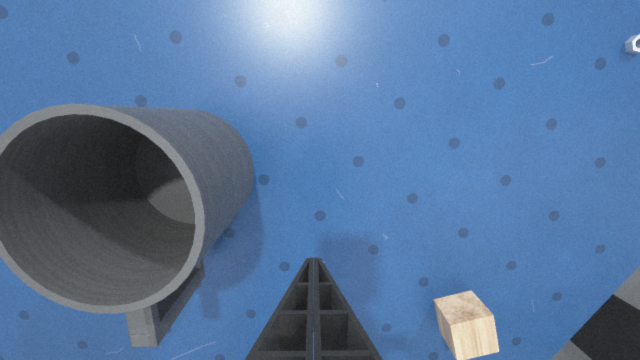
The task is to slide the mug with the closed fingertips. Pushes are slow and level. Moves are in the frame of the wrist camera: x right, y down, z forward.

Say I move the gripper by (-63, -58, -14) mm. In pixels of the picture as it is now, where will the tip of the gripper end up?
(157, 138)

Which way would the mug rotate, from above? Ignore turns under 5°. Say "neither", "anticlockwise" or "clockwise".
anticlockwise

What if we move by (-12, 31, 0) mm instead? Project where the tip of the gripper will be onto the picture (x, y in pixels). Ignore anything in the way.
(286, 341)

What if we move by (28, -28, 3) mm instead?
(375, 209)

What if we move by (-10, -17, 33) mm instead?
(296, 224)

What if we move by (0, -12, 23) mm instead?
(314, 235)

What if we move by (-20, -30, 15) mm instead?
(273, 202)

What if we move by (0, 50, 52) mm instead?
(315, 327)

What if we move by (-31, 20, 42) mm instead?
(262, 285)

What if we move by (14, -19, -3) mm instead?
(345, 231)
